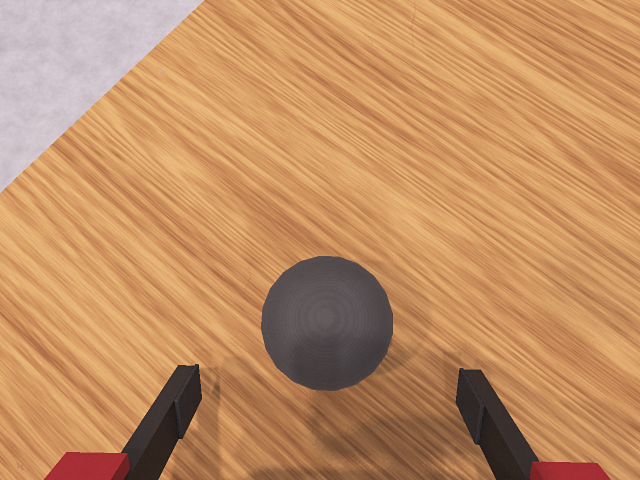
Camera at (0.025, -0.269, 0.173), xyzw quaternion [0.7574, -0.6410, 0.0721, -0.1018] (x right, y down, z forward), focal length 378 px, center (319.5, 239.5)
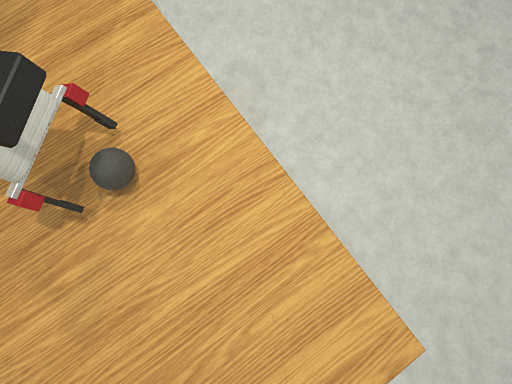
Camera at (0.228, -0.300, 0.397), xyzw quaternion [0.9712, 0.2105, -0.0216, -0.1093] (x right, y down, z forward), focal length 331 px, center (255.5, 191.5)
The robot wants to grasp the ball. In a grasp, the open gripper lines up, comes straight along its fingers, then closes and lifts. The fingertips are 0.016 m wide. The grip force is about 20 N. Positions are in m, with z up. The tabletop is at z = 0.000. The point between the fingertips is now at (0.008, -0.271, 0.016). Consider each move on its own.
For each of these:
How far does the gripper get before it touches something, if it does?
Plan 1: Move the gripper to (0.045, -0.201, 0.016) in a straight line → About 0.033 m
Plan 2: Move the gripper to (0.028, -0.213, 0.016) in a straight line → About 0.031 m
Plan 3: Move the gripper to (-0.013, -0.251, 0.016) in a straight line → All the way
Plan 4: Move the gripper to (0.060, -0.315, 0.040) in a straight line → About 0.035 m
